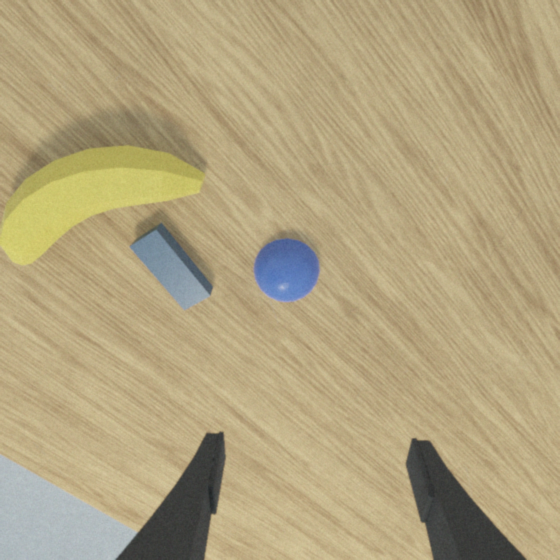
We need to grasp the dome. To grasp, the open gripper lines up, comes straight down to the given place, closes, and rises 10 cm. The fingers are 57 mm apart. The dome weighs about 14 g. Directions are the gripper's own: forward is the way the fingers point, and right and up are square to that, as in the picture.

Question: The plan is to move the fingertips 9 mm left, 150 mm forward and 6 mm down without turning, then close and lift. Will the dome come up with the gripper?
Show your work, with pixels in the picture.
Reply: Open fingertips: [245, 254] and [335, 256]
Their height above the table: 12 mm
Way in: clear.
The fingers overlap it by 8 mm from their tips.
They meet a corner or a slope.
That's too steep for friction to hold.
Answer: No.
